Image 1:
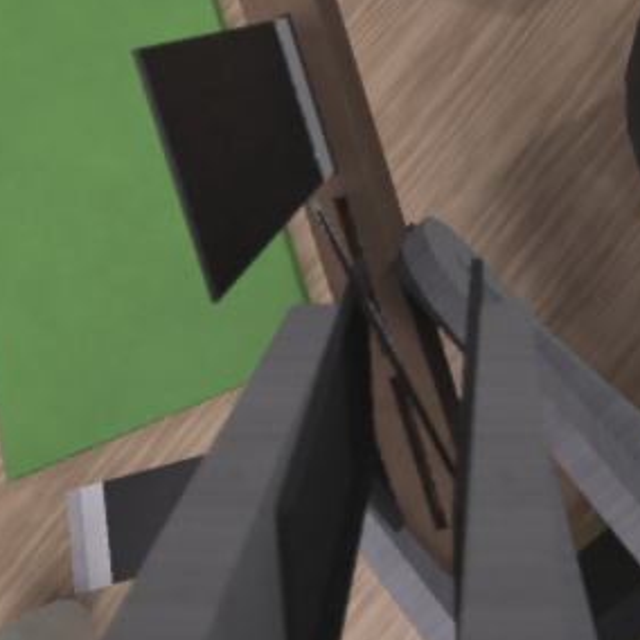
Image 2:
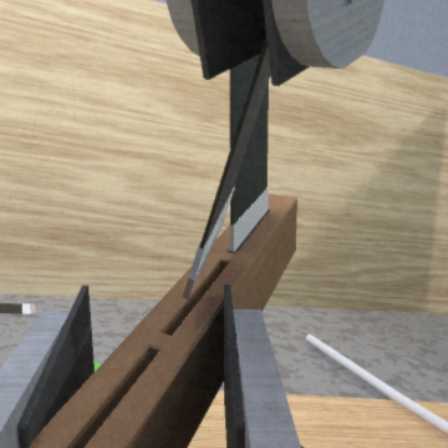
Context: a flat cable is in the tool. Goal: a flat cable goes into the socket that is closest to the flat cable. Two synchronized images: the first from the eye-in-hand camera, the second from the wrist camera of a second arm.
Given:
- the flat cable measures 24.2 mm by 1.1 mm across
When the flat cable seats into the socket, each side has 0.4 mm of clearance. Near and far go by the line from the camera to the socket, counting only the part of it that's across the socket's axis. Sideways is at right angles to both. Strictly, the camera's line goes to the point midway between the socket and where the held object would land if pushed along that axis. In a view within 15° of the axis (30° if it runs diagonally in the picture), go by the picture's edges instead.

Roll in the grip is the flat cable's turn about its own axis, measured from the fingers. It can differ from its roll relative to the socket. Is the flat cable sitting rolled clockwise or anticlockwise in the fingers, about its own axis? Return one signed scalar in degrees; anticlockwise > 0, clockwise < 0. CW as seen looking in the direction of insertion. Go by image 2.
27
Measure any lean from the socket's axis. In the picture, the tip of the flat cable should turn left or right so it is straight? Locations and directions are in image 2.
right
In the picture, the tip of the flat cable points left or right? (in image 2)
left
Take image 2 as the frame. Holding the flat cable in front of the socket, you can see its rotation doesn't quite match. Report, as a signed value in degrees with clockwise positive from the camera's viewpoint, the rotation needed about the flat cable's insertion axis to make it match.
+10 degrees
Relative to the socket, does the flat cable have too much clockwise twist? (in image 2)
No.
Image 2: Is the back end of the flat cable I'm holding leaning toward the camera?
Yes.
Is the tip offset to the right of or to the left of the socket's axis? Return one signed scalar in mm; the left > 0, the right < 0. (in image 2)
-1.1
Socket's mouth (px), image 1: (363, 276)
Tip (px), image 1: (349, 270)
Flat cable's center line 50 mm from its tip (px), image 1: (419, 407)
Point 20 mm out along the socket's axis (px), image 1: (337, 331)
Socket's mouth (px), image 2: (199, 292)
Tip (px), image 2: (204, 258)
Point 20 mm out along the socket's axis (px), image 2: (196, 188)
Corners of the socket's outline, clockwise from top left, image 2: (220, 259), (229, 261), (171, 334), (160, 331)
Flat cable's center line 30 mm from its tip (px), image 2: (252, 109)
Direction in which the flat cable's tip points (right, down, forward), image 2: [-0.25, 0.89, 0.38]
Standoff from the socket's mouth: 5.2 mm
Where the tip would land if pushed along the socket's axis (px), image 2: (204, 283)
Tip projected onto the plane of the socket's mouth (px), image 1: (356, 258)
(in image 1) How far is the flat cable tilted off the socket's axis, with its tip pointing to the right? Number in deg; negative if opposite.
-13
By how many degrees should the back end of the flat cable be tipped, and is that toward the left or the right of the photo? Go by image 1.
13°, toward the left.
